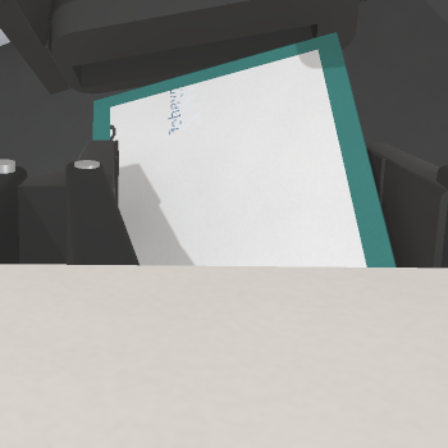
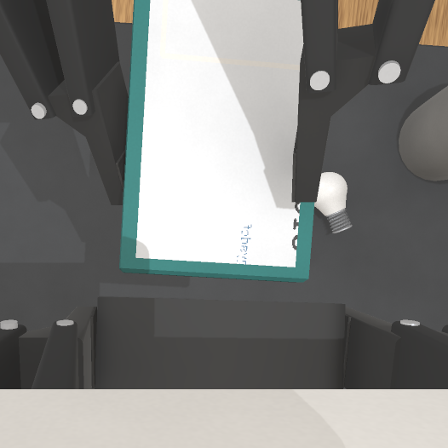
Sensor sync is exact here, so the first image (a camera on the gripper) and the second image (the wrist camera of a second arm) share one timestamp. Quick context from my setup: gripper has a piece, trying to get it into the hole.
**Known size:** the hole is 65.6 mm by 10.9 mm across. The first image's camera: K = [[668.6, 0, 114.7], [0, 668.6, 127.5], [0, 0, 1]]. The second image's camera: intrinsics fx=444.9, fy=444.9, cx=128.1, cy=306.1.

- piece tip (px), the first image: (212, 76)
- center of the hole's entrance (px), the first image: (193, 58)
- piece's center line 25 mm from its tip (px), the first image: (221, 156)
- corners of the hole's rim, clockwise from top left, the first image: (71, 66), (317, 24), (316, 49), (82, 88)
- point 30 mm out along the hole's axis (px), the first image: (205, 153)
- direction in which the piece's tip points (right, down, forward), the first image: [0.01, -0.82, 0.57]
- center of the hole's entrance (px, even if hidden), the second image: (223, 302)
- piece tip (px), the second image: (211, 277)
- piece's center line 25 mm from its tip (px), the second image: (216, 205)
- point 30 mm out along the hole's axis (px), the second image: (226, 217)
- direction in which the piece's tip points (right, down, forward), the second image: [-0.06, 1.00, 0.05]
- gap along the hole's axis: 0.0084 m
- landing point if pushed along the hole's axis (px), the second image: (211, 301)
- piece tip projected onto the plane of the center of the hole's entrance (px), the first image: (209, 50)
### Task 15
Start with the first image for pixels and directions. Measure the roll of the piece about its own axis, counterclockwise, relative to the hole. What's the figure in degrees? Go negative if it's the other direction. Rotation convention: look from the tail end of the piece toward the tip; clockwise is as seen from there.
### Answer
12
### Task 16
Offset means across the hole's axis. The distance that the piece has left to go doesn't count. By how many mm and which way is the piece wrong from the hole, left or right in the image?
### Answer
4.4 mm right
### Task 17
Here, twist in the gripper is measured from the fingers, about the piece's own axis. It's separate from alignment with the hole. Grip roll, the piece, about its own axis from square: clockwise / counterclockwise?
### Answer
counterclockwise
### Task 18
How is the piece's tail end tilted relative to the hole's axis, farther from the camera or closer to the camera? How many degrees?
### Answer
4° closer
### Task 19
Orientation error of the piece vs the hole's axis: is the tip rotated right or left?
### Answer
right
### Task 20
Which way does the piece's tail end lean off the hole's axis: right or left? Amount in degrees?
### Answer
2° left
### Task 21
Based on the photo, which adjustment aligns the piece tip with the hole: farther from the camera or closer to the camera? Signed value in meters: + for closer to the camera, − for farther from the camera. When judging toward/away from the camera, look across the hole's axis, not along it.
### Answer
-0.0020
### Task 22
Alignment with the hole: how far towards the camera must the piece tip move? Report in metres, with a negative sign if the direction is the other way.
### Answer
-0.0020
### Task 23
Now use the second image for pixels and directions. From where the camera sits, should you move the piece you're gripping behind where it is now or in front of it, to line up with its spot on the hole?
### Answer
Behind
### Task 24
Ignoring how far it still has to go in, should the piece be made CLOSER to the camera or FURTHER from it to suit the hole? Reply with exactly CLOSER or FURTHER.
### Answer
FURTHER
